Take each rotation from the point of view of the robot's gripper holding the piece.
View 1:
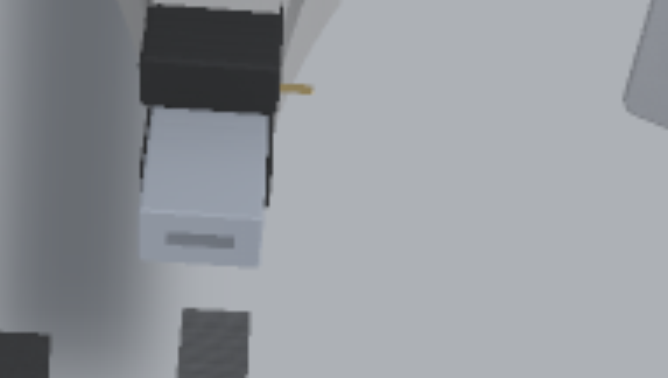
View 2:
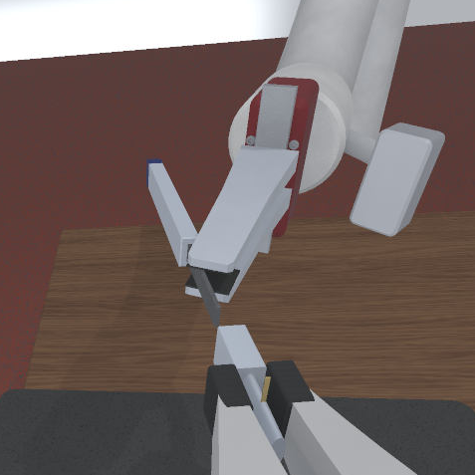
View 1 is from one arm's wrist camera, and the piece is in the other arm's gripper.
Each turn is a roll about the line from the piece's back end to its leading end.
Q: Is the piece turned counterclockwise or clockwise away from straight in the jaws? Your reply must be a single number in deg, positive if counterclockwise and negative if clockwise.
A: 0
